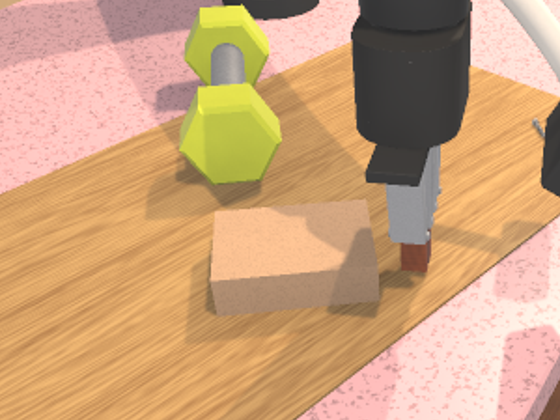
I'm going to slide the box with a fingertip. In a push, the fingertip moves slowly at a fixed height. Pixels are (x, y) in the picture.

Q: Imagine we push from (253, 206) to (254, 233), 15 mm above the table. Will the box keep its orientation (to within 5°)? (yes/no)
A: no

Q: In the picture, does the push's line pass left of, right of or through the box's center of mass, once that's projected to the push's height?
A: Left of it

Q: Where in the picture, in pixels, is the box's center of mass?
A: (295, 255)
